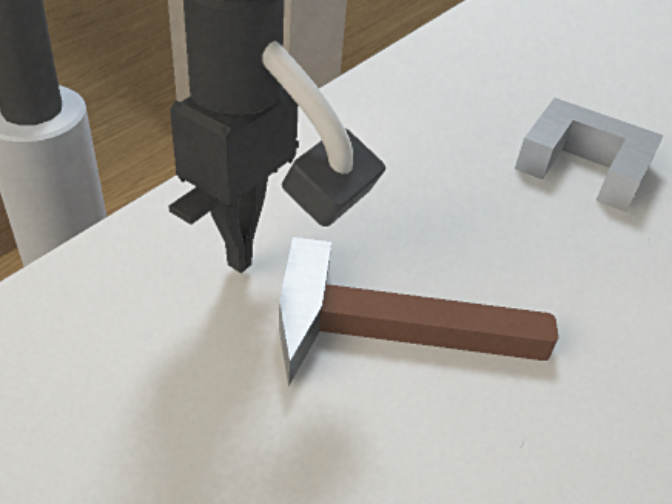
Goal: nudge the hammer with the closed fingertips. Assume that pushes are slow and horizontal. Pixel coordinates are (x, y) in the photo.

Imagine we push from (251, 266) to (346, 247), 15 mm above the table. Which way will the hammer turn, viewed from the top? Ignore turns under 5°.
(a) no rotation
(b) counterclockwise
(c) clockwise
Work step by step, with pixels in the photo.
In the photo, it goes mostly right.
The center of mass is at (314, 299).
The push's line passes above the center of mass.
Pushing right, above the center of mass, turns it clockwise.
Answer: c
